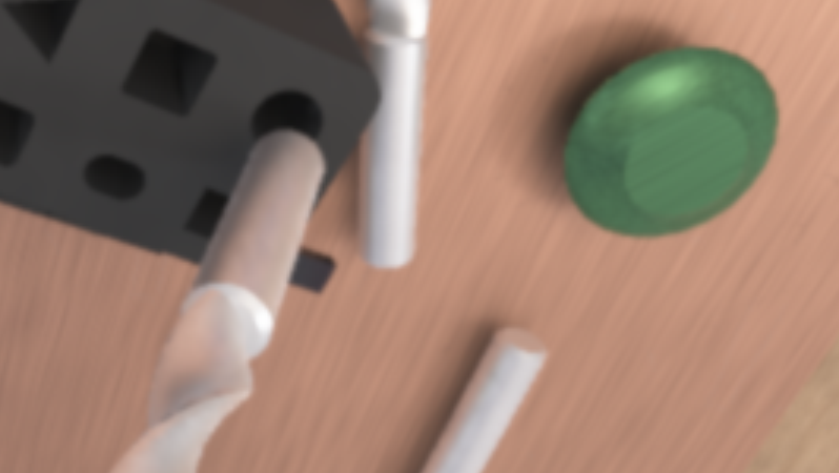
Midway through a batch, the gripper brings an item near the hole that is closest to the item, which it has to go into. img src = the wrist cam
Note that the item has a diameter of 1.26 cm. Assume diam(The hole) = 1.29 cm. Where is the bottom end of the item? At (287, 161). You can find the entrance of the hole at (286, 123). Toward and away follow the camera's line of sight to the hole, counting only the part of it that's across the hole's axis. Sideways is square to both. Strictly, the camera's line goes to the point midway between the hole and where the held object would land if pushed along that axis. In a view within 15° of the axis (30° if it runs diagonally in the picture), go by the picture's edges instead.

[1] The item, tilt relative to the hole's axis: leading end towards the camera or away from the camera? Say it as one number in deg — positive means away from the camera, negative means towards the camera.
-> 10

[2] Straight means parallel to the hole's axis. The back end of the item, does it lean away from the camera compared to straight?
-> No

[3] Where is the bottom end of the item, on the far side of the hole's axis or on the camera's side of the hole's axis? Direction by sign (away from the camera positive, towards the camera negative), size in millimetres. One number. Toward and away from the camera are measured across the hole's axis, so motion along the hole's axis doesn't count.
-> 2.6

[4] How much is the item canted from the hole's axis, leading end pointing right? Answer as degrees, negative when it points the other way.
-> 16

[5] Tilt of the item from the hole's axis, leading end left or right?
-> right

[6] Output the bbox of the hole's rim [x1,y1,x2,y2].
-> [250, 89, 322, 155]

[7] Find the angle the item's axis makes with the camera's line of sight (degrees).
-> 26

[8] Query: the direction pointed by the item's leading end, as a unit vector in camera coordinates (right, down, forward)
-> [0.26, -0.46, 0.85]

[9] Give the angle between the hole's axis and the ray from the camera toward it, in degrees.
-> 28

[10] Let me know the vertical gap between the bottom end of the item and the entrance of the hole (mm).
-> 8.3

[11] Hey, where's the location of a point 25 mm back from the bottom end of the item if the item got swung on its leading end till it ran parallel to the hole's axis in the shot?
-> (313, 238)

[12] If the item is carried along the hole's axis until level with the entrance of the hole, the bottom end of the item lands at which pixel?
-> (280, 139)
